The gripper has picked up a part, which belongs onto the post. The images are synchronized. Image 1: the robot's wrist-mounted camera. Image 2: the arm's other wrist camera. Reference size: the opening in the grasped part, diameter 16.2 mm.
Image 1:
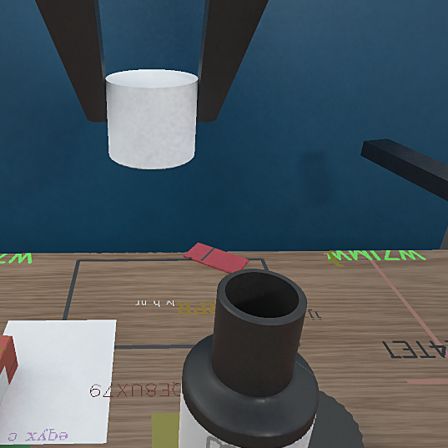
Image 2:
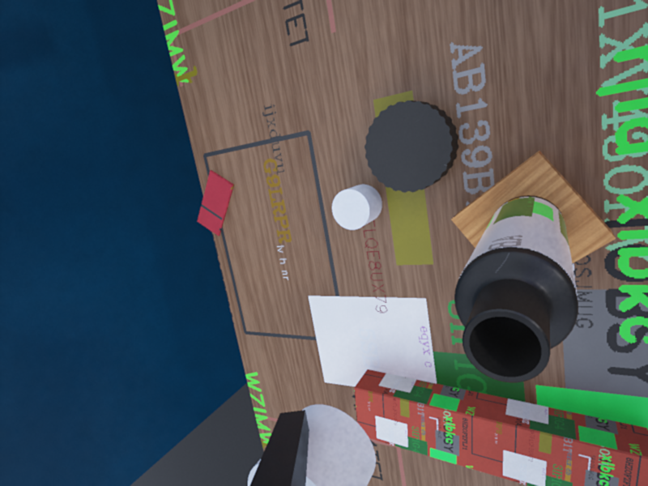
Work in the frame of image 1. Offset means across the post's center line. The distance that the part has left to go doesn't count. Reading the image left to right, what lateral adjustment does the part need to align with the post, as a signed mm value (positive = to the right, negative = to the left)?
+23.4 mm
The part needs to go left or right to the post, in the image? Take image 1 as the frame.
Right
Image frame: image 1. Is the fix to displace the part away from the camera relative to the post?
No
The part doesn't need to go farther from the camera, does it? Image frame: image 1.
No, it doesn't.
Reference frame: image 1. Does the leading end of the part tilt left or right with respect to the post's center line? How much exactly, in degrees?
0°
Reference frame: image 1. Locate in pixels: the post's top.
(261, 293)
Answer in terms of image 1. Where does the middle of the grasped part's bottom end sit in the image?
(151, 153)
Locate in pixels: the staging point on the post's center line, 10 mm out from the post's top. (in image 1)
(268, 245)
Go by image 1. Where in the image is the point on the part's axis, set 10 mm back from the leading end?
(151, 110)
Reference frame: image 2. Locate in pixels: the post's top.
(503, 347)
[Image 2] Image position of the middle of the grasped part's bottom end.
(333, 444)
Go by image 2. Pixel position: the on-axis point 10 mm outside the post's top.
(498, 375)
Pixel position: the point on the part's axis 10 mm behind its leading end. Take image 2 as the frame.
(310, 479)
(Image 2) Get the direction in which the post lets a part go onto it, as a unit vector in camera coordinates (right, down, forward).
[0.47, -0.26, 0.84]
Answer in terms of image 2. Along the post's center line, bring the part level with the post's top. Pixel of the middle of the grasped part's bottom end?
(358, 406)
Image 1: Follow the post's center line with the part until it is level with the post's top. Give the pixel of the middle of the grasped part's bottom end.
(151, 206)
